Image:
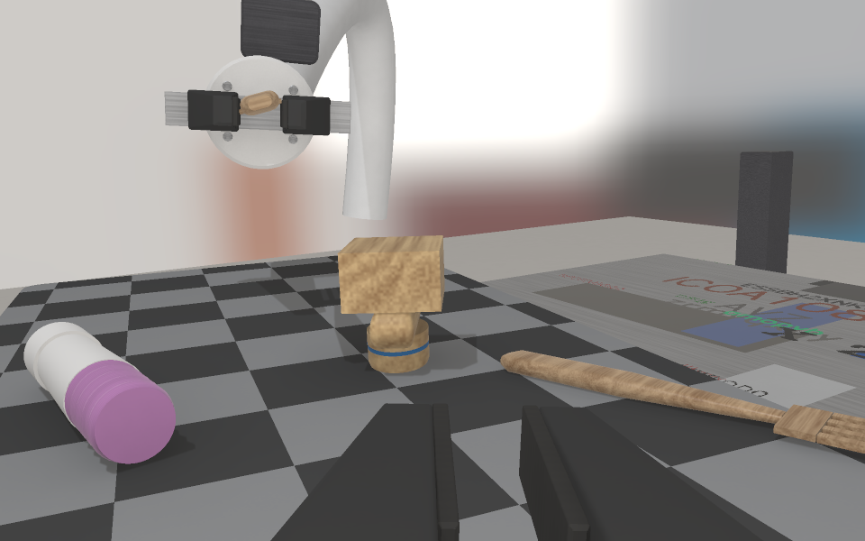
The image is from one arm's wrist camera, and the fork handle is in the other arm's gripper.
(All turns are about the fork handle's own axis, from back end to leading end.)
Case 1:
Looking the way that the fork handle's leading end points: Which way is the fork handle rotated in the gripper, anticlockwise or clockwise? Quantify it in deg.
18° clockwise
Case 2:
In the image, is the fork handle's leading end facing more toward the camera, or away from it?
toward
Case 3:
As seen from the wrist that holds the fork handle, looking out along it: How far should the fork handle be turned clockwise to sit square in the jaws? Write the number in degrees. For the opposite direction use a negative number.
-18
